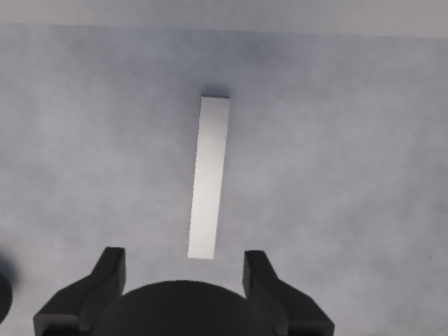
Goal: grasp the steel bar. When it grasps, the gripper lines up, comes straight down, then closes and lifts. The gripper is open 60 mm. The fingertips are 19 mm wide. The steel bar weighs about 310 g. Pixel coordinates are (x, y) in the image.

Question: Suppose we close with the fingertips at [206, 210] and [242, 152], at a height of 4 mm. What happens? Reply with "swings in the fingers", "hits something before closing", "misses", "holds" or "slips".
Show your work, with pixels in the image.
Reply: Way in: a finger hits the steel bar at [216, 219].
Answer: hits something before closing
